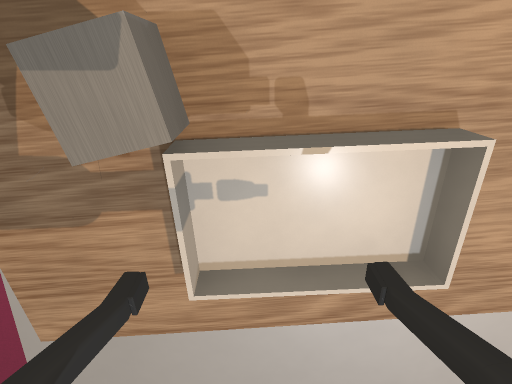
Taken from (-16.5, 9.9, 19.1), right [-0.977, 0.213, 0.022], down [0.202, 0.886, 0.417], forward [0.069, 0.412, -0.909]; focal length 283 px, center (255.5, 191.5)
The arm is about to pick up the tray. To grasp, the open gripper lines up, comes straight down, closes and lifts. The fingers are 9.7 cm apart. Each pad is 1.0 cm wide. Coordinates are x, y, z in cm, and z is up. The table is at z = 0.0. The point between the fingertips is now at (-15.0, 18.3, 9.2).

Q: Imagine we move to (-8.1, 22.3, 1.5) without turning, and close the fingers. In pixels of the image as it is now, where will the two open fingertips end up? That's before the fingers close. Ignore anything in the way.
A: (114, 263) and (241, 259)

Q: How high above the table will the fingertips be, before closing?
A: 1.5 cm

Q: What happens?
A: It's held firmly, and lifts cleanly.

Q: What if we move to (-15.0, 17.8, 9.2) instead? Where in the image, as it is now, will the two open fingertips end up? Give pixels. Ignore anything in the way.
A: (143, 270) and (365, 261)

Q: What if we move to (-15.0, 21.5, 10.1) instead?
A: (166, 346) and (377, 337)

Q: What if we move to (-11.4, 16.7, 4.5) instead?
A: (105, 211) and (272, 205)

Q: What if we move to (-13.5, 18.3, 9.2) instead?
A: (116, 285) and (332, 277)
